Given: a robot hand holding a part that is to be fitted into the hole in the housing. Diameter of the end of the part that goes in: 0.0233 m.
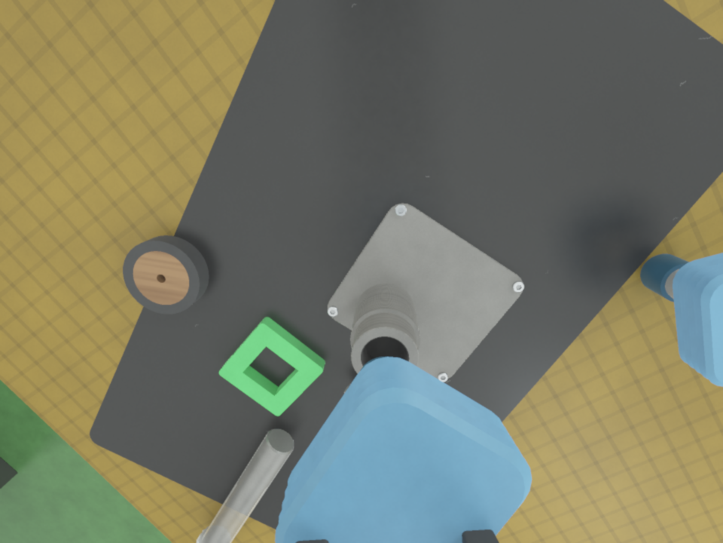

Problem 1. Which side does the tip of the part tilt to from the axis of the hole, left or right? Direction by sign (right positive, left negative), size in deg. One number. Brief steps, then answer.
Tip at [384, 381]
50 mm back along its center line: [394, 457]
If it were straight, that would be at [382, 475]
The difference has a component of 11.6 px right
At about 3.27 px/mm, that's 11.6 / 3.27 = 3.5 mm
Its tail end leans asin(3.5 / 50) = 4° that way, so its tip points left
Answer: -4
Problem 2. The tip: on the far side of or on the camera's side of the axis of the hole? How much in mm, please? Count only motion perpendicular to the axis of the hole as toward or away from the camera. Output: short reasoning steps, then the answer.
Tip at [384, 381], hole at [384, 358]
Gap along the axis ≈ 31.8 mm
Pushed straight in, it lands at [384, 344]
Its miss has a component of 13.8 px towards the camera
Scale that way ≈ 1.74 px/mm
Offset = 13.8 / 1.74 = 7.9 mm
Answer: 7.9 mm to the camera's side
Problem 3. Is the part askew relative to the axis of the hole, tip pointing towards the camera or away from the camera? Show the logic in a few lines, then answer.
If it were straight, the part would be seen about 34° from end-on
It's seen about 27° from end-on
Its tail end leans 34 - 27 = 7° towards the camera, so its tip points away from the camera
Answer: away
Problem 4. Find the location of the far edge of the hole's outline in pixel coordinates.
[384, 377]
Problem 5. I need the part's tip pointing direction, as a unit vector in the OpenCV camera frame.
[-0.01, -0.19, 0.98]
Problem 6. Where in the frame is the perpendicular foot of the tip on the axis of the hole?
[384, 396]
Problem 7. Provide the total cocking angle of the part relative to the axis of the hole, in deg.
9
